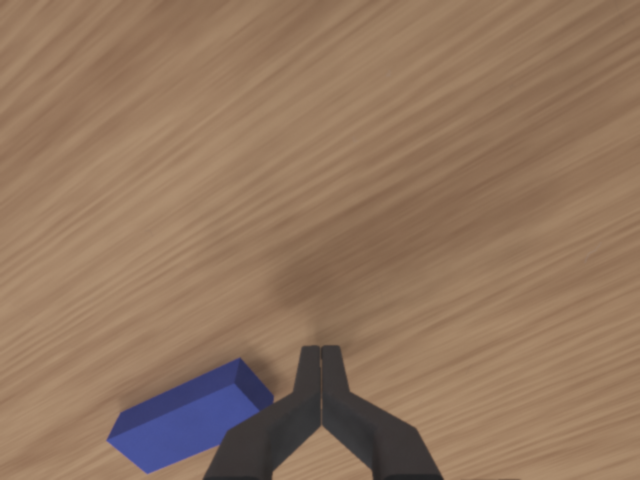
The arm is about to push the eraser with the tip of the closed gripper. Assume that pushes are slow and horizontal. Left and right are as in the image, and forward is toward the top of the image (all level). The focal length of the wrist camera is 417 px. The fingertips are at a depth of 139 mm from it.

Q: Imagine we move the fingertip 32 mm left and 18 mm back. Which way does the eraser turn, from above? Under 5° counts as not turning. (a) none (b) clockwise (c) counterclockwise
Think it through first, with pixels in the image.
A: The push goes from [321, 364] to [229, 403].
In the image, it goes mostly left.
The center of mass is at [192, 417].
The push's line passes through the center of mass.
Pushing left, through the center of mass, slides it with almost no turn.
Answer: a
